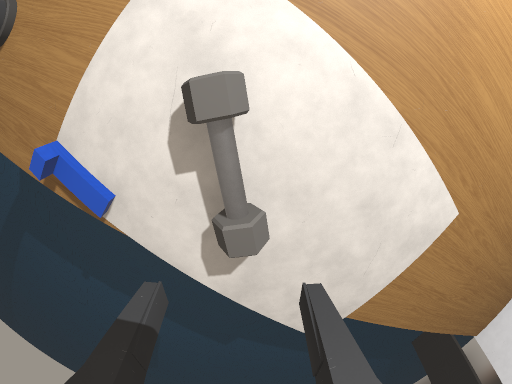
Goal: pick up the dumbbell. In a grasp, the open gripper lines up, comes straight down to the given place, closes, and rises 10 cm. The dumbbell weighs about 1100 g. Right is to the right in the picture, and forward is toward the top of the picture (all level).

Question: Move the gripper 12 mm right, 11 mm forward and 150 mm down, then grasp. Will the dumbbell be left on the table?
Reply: Yes
